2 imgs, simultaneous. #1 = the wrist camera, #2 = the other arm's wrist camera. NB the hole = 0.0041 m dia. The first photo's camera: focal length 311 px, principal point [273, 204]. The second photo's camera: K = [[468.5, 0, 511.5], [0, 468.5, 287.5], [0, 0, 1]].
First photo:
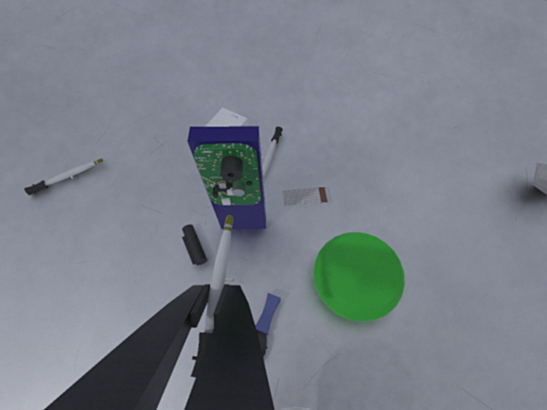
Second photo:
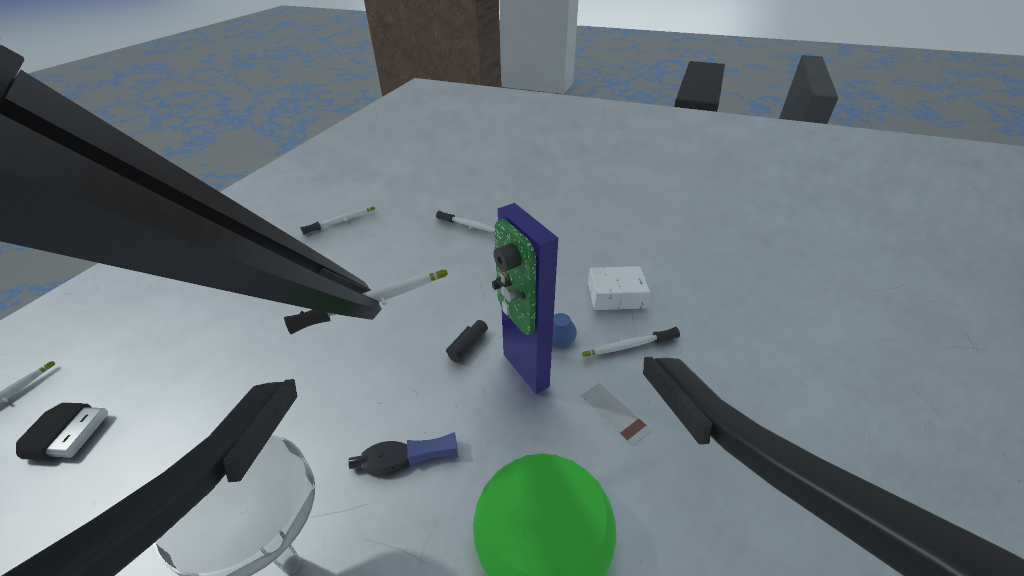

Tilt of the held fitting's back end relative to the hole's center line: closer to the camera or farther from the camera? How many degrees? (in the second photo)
6° farther
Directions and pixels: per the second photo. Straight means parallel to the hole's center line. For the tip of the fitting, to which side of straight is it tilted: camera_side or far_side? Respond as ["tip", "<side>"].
["tip", "camera_side"]
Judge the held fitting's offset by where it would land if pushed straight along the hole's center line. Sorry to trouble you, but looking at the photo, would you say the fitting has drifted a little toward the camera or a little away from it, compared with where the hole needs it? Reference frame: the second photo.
toward
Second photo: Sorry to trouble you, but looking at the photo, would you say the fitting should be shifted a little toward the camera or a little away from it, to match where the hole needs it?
away
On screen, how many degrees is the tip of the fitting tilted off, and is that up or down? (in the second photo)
2°, down
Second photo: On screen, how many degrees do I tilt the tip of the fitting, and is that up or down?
2°, up
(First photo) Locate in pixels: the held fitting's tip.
[230, 216]
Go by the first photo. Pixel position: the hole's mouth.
[231, 175]
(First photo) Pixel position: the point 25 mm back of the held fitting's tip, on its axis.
[221, 265]
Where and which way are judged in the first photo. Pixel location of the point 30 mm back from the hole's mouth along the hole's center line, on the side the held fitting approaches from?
[227, 223]
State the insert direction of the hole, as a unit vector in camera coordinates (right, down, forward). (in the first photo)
[0.00, -0.87, 0.49]
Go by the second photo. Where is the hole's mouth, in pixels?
[499, 260]
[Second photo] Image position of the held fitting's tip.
[446, 272]
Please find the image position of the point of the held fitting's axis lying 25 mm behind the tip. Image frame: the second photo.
[393, 290]
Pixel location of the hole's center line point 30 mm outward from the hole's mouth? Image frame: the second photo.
[444, 281]
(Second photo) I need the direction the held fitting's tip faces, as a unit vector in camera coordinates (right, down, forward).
[0.90, -0.33, 0.30]
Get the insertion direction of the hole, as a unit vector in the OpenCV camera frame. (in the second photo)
[0.85, -0.36, 0.39]
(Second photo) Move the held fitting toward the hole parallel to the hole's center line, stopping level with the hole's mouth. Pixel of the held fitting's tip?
[501, 251]
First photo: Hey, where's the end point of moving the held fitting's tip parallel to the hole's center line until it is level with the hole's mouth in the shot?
[233, 167]
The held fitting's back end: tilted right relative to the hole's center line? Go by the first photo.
no
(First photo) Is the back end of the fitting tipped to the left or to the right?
left
